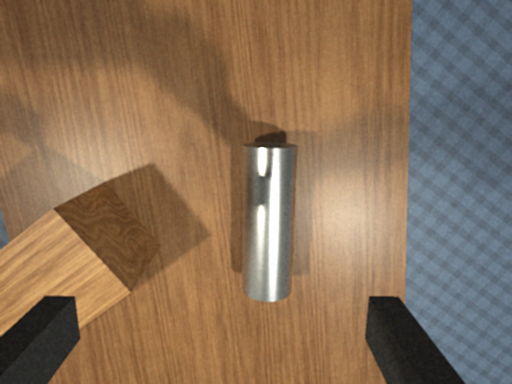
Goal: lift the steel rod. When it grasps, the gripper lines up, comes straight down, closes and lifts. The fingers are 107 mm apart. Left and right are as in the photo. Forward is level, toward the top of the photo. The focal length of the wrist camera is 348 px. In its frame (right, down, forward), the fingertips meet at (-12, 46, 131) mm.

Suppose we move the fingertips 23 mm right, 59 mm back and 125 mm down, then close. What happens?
It swings in the fingers, since they grip too far from its center of mass.

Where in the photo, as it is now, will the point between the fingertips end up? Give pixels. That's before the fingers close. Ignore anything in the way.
(268, 286)

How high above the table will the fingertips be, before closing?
13 mm
